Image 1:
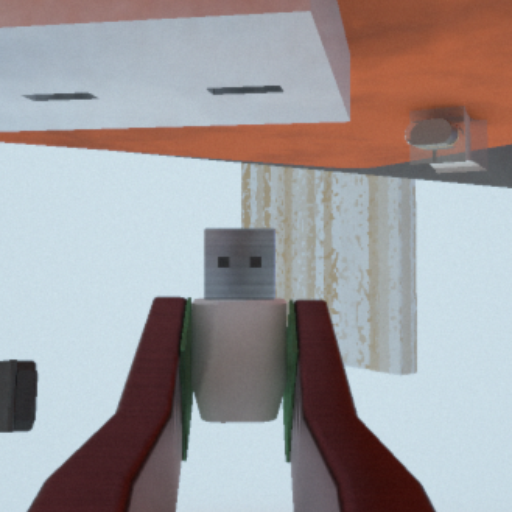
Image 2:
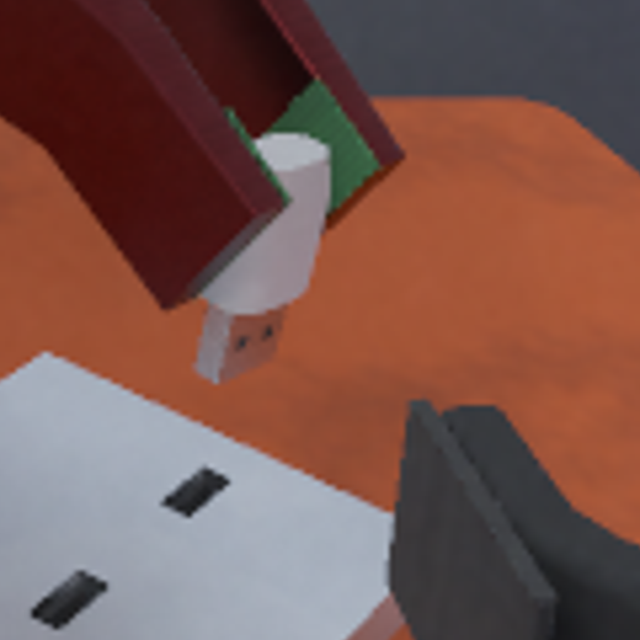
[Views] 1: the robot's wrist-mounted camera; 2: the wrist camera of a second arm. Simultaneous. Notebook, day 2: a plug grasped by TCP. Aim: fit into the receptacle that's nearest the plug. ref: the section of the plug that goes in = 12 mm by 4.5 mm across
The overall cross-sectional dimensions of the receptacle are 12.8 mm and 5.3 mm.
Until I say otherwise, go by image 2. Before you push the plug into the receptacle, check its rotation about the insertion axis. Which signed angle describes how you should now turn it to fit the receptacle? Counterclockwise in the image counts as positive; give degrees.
+12.1°

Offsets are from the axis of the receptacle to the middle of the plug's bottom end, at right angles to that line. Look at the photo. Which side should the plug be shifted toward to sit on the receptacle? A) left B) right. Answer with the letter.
A

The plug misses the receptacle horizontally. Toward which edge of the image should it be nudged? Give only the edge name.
left

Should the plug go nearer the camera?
No

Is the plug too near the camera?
Yes

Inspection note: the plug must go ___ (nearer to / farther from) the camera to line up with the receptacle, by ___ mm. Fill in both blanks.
Farther from, 1.9 mm
